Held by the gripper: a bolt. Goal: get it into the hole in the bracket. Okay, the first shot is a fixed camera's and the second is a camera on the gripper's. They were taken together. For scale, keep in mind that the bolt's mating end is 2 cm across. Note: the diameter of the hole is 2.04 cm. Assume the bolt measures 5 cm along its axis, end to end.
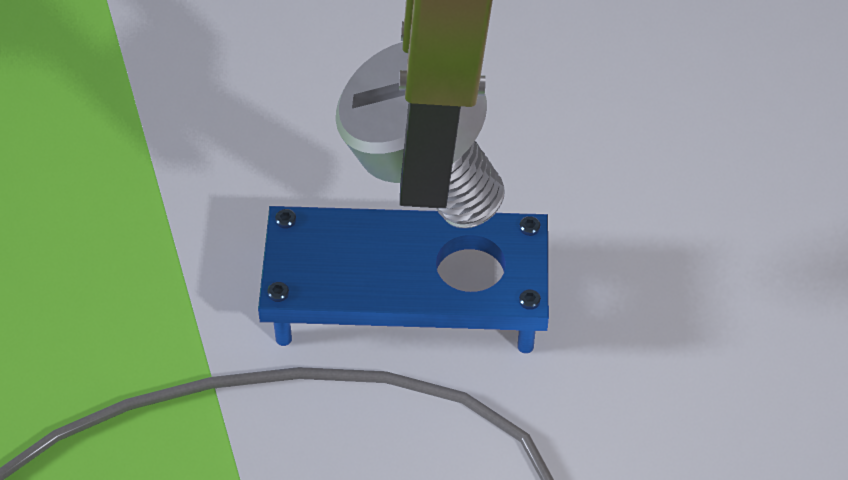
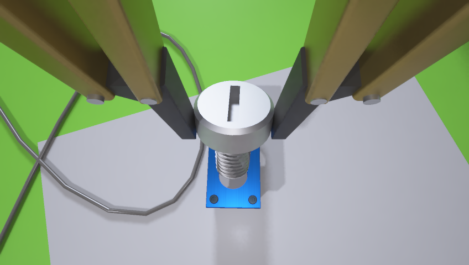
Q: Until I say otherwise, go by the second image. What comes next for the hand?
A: Swing the bolt's upper end 25° down in the image, pivoting on its tip. Then slide it straight in.
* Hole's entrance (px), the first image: (470, 263)
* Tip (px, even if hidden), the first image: (473, 200)
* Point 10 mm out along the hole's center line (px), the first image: (471, 243)
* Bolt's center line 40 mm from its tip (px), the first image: (413, 113)
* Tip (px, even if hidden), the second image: (232, 166)
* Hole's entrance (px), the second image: (233, 174)
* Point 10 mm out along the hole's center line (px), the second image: (232, 171)
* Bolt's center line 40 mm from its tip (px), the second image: (233, 117)
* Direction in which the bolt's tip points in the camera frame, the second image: [-0.02, 0.69, 0.73]
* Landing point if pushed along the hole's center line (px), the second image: (233, 174)
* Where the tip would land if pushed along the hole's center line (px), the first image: (471, 262)
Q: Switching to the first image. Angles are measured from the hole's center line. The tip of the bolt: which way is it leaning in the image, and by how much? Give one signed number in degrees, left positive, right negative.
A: -25°
